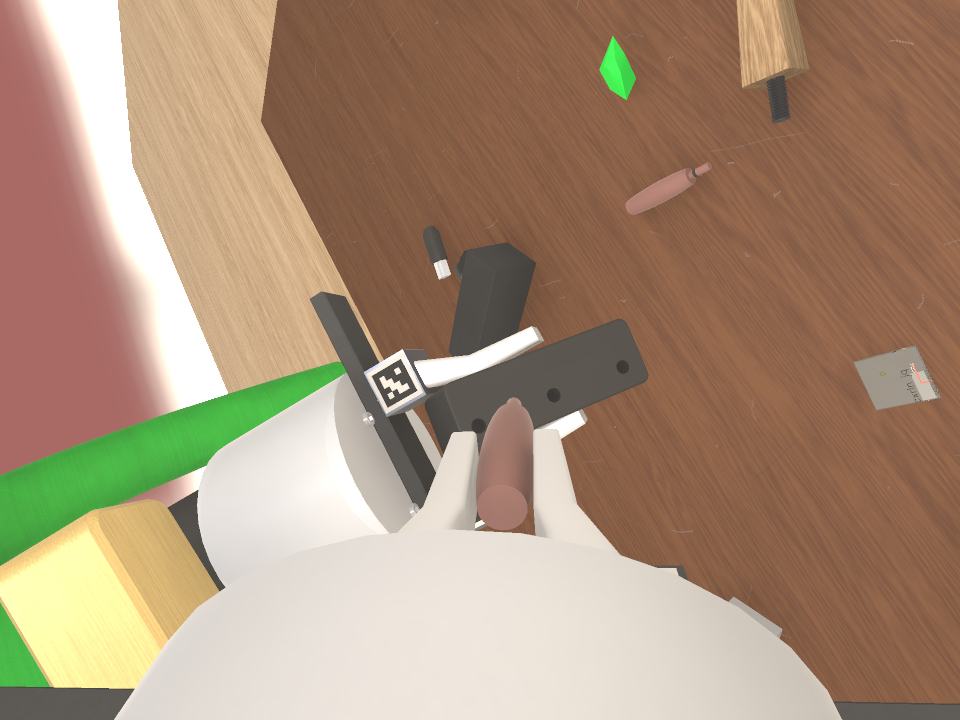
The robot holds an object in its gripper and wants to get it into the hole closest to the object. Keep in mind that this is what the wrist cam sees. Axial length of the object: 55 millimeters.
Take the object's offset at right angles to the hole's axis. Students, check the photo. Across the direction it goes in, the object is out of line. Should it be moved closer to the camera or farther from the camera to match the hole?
Closer

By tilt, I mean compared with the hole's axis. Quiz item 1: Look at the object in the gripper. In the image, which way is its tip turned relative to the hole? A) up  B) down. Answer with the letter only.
A

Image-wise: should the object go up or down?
Down

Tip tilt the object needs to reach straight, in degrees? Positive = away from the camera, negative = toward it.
-27°

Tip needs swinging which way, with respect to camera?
Toward the camera.
